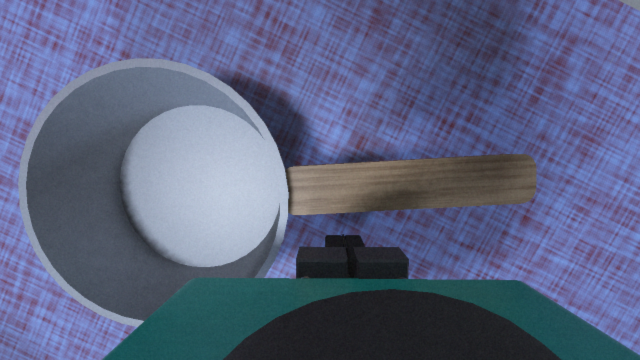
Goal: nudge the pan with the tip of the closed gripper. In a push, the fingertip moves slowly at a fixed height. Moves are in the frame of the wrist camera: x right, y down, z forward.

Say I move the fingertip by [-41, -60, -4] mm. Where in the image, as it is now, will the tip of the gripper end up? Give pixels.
[271, 148]

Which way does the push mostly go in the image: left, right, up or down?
up

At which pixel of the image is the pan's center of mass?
[203, 190]

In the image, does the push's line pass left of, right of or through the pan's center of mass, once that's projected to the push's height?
Right of it

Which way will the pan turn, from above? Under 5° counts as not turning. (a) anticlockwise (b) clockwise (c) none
a
